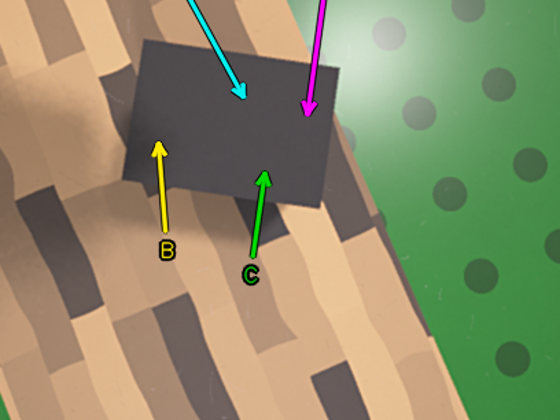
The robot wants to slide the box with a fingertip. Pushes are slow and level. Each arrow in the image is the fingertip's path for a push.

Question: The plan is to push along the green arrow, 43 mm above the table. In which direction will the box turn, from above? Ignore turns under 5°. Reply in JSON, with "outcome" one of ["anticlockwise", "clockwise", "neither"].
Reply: {"outcome": "anticlockwise"}
